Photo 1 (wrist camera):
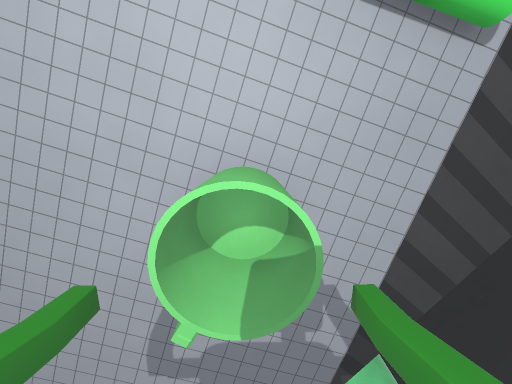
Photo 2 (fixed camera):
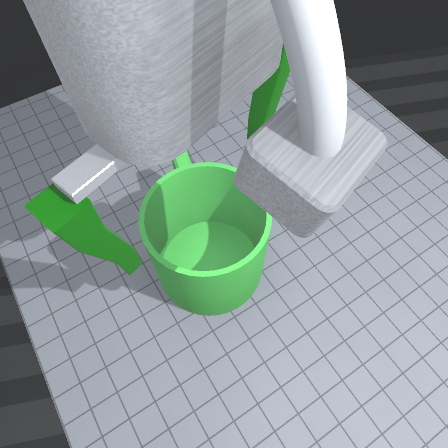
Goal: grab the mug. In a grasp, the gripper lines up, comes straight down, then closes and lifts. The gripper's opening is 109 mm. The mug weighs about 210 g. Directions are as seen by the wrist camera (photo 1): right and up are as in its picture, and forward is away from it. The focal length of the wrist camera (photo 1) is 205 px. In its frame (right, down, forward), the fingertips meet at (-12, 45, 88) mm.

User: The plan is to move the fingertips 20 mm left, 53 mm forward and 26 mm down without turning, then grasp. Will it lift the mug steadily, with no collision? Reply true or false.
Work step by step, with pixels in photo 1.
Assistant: Open fingertips: (128, 296) and (288, 295)
Their height above the table: 44 mm
Way in: clear.
The fingers overlap it by 35 mm from their tips.
Width at the pads: 16 mm
Once gripped, the pads press on it head-on.
Weight: about 210 g
Center of mass: (237, 237), 35 mm horizontally from the middle of where it's gripped
The pads can hold that.
Answer: true

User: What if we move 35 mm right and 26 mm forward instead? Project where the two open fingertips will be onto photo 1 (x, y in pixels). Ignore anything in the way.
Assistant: (198, 274) and (393, 273)

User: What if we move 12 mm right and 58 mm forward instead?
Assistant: (177, 255) and (330, 255)

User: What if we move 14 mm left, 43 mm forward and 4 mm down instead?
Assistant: (128, 269) and (299, 269)
